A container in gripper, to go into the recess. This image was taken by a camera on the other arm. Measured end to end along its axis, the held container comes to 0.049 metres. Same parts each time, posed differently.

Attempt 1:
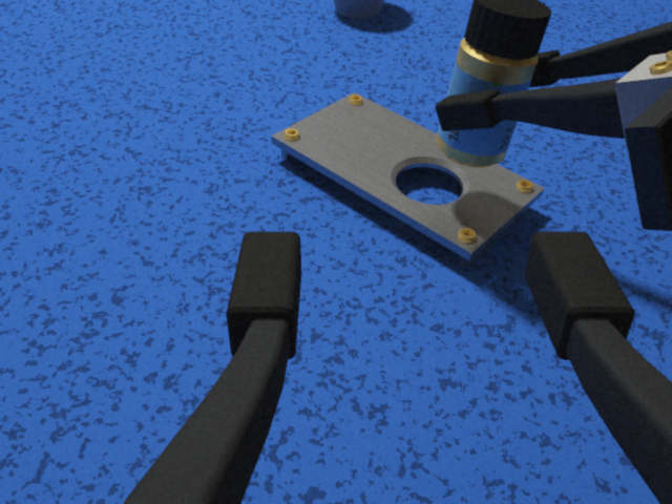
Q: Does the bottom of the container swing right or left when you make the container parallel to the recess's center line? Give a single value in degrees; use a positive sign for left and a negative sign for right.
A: -2.5
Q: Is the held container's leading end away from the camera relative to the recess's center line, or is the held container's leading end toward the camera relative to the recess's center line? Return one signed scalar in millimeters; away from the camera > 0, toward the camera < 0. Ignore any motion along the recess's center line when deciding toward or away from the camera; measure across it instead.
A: -5.7

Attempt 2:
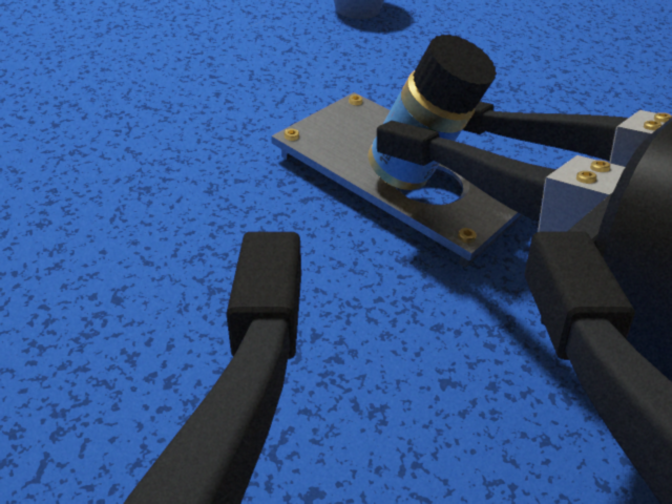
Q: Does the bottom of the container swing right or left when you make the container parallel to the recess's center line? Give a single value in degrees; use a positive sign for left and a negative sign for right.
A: -17.6
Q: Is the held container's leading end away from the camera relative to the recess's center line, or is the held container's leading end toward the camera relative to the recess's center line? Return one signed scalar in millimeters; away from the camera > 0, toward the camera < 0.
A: -2.9

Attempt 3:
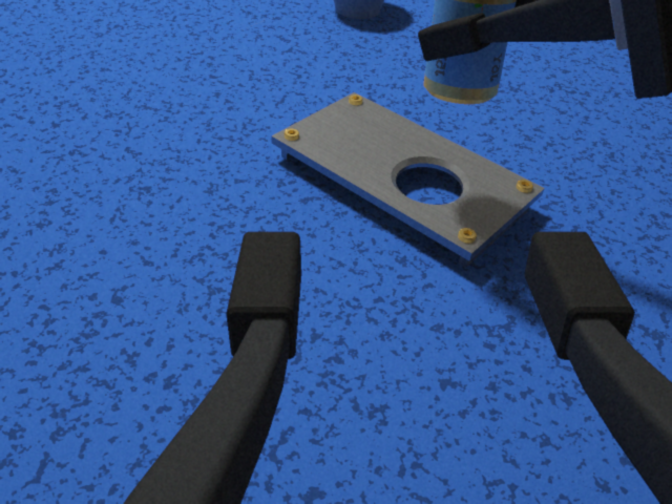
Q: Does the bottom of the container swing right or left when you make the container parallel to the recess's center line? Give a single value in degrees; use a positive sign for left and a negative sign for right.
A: 2.8
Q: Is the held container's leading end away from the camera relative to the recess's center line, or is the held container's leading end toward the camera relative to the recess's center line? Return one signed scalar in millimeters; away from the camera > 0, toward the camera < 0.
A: -2.1

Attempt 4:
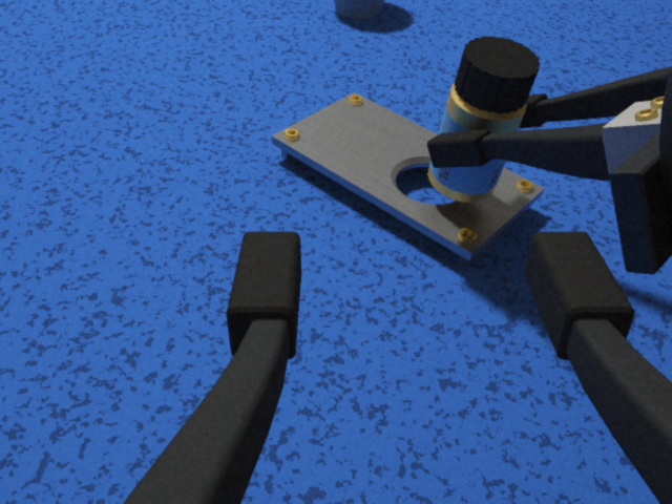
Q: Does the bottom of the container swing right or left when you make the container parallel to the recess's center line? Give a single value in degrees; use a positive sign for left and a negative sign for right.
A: -3.3
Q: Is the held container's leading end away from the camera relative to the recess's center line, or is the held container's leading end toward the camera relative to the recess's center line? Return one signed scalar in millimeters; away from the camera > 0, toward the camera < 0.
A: -7.1

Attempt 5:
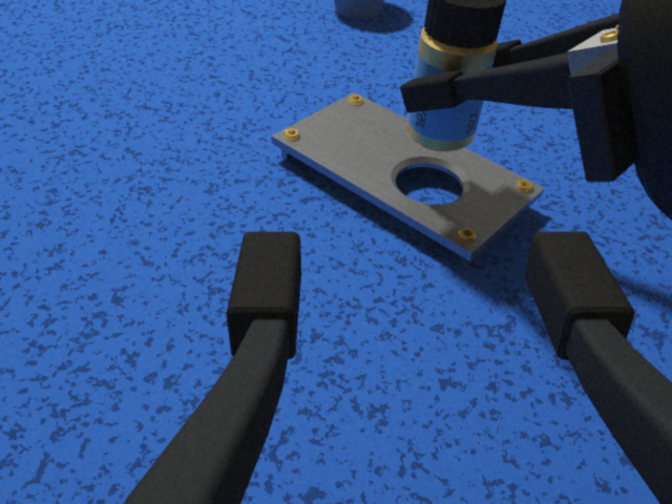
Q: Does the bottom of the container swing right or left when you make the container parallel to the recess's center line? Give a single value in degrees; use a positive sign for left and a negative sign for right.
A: 0.0
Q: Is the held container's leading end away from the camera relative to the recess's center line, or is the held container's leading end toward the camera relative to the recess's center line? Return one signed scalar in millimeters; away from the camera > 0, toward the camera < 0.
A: 0.0

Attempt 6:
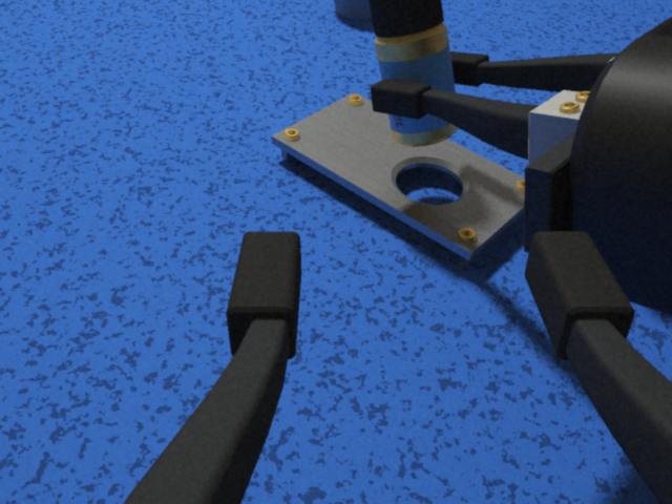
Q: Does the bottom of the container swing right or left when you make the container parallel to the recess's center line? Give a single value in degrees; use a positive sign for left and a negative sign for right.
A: 18.8
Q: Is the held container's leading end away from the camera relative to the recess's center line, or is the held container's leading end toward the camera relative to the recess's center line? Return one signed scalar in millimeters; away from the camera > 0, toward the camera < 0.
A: 2.7

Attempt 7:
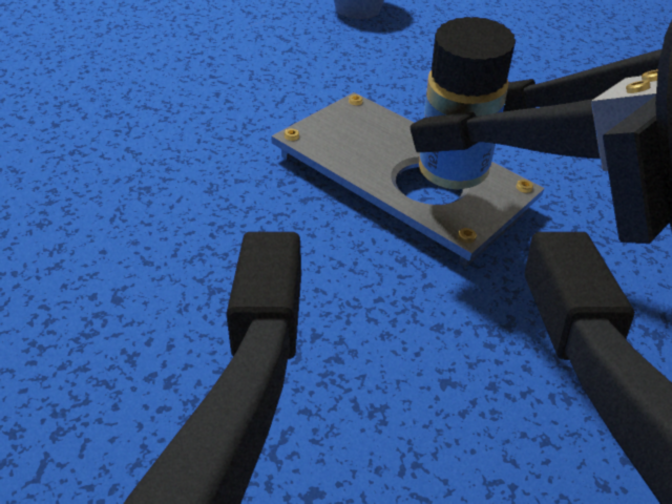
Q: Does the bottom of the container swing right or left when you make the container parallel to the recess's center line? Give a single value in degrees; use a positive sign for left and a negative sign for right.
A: 3.1
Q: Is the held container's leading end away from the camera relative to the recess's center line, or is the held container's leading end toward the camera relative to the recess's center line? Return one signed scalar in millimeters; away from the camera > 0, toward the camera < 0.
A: -9.8
